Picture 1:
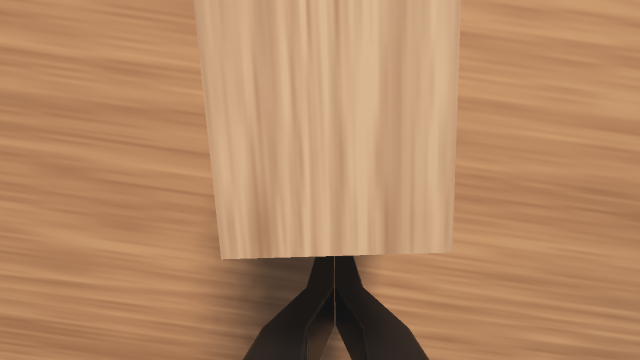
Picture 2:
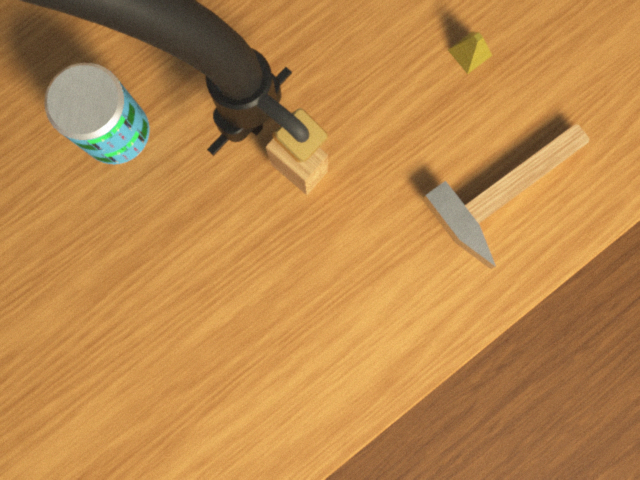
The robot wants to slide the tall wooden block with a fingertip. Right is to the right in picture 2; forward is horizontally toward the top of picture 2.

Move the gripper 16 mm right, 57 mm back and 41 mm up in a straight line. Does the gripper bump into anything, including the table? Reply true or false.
true
